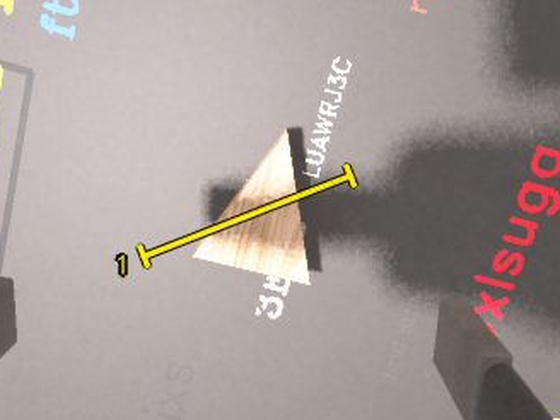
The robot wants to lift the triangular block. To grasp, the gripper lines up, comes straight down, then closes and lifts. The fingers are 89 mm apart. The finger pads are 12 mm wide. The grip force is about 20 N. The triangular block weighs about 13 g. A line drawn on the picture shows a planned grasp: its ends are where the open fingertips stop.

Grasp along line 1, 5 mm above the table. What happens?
It's held firmly, and lifts cleanly.
